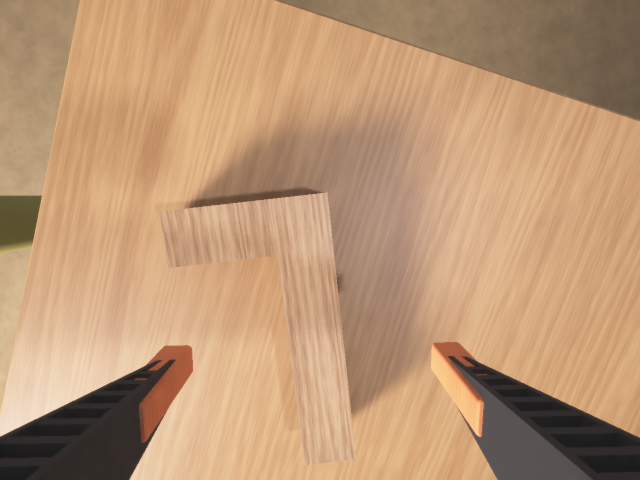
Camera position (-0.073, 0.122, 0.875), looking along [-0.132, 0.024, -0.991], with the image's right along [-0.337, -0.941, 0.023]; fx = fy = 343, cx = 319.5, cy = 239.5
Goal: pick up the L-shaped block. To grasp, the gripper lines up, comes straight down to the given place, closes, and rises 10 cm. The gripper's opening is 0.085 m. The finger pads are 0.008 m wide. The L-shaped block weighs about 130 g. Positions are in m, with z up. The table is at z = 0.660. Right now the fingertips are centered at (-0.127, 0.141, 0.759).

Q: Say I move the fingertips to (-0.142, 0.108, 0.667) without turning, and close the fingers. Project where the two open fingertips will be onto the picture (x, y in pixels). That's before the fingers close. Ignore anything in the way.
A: (301, 292) and (437, 291)

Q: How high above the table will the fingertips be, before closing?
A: 0.007 m

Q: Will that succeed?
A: No
